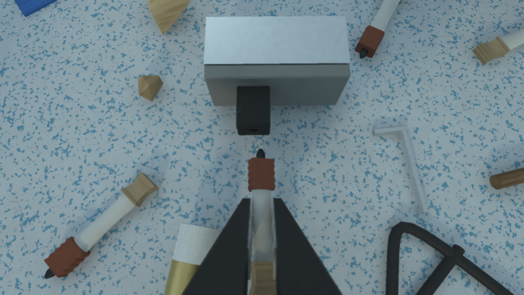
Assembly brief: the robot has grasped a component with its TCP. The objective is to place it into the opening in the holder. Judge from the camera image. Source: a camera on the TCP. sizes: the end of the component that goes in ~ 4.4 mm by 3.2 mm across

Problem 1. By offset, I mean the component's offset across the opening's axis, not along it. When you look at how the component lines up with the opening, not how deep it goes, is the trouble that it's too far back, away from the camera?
Yes
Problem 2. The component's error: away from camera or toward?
Away from the camera.
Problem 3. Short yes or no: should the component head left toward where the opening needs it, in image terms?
Yes
